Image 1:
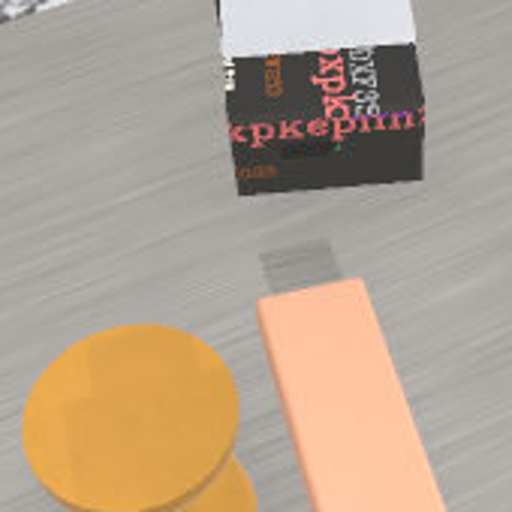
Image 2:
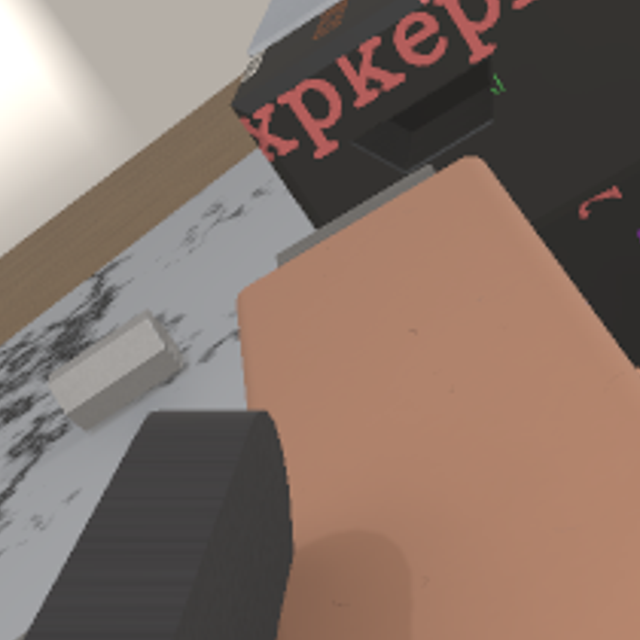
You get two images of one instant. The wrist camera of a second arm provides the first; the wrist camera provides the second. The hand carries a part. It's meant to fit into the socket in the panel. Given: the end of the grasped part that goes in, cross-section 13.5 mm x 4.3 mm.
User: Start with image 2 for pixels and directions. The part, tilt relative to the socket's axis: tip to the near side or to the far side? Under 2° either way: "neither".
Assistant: far side
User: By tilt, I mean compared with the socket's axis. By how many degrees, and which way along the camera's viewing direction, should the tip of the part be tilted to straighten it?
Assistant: 7° toward the camera
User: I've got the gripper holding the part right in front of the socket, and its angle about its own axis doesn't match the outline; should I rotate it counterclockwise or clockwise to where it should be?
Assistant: Rotate it 3° counterclockwise.
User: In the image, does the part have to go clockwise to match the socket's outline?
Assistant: No.
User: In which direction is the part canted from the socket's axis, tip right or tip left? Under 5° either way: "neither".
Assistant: left
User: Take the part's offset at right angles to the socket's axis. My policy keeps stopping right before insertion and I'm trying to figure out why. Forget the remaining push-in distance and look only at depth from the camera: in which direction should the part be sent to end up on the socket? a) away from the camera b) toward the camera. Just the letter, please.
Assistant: b
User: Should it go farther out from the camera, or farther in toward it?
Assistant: Farther in toward the camera, 1.3 mm.
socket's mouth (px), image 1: (305, 151)
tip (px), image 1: (293, 251)
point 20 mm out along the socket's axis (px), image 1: (312, 228)
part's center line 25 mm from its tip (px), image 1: (328, 359)
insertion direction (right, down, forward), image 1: [-0.08, -0.75, 0.65]
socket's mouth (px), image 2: (434, 123)
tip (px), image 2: (366, 232)
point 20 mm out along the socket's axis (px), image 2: (425, 197)
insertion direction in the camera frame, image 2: [0.00, -0.52, 0.86]
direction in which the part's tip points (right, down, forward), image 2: [-0.16, -0.42, 0.89]
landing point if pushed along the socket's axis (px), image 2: (386, 129)
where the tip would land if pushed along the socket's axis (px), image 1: (285, 147)
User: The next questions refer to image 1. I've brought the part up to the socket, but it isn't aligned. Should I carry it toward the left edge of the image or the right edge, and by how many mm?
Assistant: The right edge, 3.9 mm
